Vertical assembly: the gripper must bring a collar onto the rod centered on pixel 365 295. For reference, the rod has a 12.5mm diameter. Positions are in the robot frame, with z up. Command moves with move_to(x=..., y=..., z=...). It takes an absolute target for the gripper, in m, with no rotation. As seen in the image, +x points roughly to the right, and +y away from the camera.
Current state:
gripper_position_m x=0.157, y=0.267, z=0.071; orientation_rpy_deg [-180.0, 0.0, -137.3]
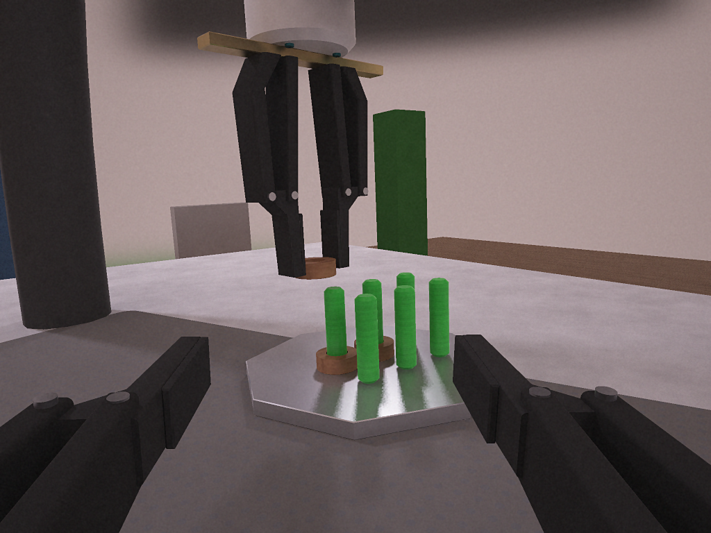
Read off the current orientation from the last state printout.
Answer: [-180.0, 0.0, -137.3]
